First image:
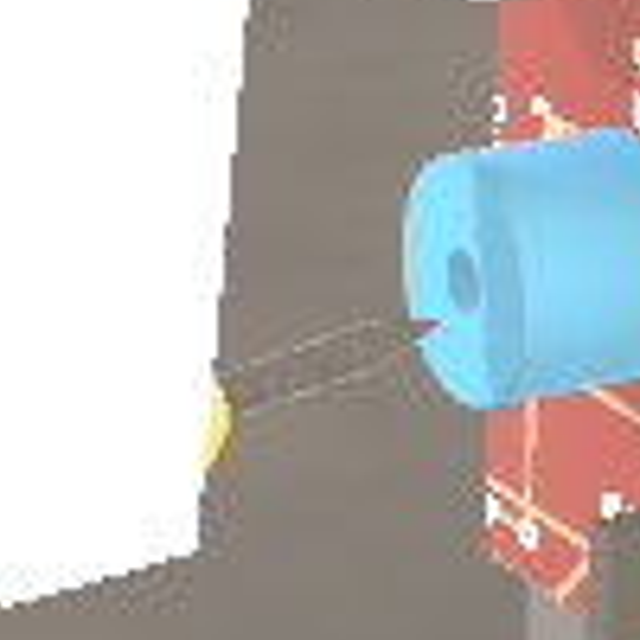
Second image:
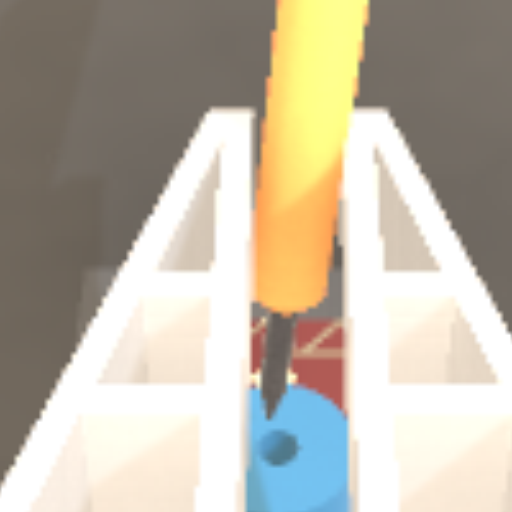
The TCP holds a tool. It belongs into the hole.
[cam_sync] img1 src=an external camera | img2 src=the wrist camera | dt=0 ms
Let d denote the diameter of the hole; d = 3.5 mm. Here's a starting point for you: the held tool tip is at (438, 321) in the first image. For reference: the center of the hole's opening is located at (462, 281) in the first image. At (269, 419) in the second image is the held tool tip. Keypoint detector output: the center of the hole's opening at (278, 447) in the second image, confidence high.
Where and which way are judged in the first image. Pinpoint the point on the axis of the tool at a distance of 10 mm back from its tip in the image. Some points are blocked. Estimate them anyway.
(262, 383)

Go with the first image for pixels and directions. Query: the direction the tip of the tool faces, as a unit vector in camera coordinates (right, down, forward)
[0.93, -0.34, 0.13]

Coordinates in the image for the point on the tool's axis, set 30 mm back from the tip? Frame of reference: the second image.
(307, 118)

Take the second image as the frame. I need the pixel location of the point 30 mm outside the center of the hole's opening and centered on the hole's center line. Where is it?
(274, 203)

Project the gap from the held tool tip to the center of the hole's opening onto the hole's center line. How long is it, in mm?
1.8 mm

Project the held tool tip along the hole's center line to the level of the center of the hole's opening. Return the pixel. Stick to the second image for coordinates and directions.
(269, 431)

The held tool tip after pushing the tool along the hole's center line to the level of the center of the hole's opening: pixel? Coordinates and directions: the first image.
(468, 316)

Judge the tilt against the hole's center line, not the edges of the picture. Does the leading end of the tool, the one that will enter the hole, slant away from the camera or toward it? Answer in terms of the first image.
toward

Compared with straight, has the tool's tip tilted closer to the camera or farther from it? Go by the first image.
Closer to the camera.

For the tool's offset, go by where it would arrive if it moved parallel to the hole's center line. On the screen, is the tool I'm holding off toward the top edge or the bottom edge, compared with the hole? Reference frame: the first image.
bottom

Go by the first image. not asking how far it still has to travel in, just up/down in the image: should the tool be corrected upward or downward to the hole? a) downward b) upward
b
